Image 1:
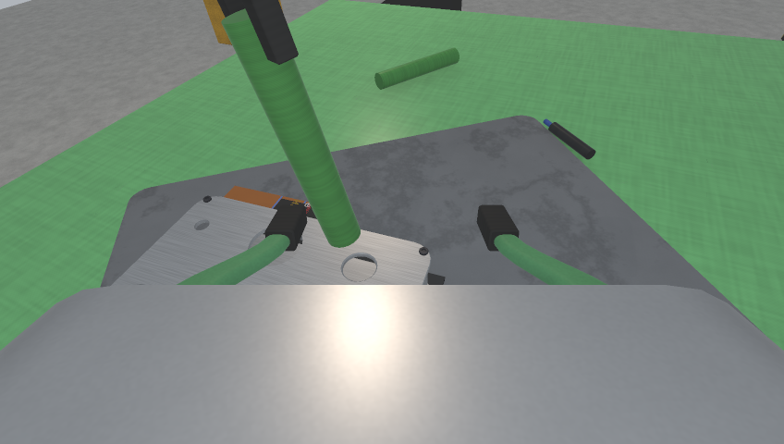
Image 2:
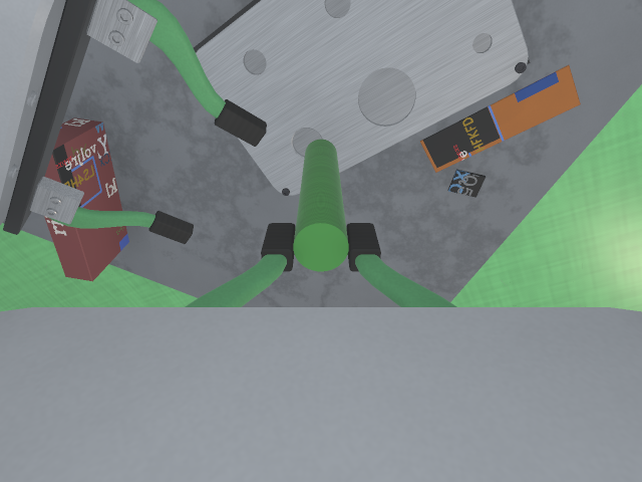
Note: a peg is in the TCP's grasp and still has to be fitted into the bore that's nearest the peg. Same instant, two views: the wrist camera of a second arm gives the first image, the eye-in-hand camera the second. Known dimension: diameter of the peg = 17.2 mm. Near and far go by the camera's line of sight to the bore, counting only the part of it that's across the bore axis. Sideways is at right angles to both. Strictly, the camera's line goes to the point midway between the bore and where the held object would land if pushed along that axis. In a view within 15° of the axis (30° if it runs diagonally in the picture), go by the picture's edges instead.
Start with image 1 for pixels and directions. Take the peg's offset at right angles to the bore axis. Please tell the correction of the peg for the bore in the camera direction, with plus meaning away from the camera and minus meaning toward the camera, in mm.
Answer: -8.9 mm
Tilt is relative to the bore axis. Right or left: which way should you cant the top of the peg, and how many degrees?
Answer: Right, 9 degrees
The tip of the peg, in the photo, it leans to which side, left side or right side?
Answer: right
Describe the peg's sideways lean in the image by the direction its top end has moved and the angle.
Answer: Left, 9°
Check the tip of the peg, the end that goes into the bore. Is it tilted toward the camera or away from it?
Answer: Toward the camera
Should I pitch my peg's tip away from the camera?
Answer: Yes.
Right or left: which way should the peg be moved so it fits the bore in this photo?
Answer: right
